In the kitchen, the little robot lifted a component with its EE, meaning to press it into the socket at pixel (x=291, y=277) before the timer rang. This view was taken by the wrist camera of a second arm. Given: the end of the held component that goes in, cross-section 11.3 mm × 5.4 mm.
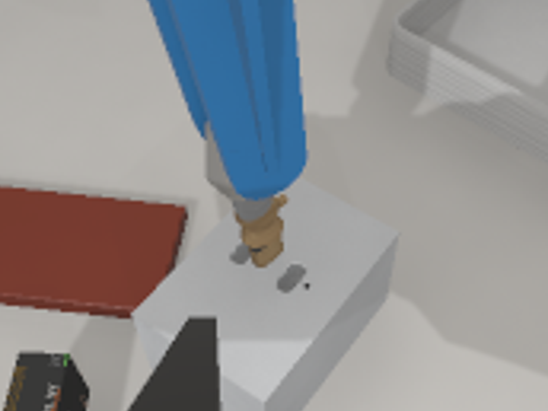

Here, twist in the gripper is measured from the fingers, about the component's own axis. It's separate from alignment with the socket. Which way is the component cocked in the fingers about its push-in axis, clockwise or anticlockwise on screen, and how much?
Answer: anticlockwise, 15.9°
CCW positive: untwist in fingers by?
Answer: -15.9°
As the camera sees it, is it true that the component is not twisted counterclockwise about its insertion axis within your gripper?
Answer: No
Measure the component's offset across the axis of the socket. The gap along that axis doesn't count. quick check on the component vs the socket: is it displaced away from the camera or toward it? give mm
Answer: away from the camera, 5 mm
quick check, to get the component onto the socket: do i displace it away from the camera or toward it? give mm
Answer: toward the camera, 5 mm
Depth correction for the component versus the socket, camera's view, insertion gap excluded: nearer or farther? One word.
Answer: nearer
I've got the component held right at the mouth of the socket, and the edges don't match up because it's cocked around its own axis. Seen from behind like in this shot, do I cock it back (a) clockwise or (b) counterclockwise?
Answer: b
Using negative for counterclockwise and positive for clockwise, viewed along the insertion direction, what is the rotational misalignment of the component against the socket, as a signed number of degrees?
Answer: +11.0°
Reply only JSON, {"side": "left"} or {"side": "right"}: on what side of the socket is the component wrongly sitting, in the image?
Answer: {"side": "left"}
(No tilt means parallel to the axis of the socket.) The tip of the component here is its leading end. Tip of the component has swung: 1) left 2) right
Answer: 2
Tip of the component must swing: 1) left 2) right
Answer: 1
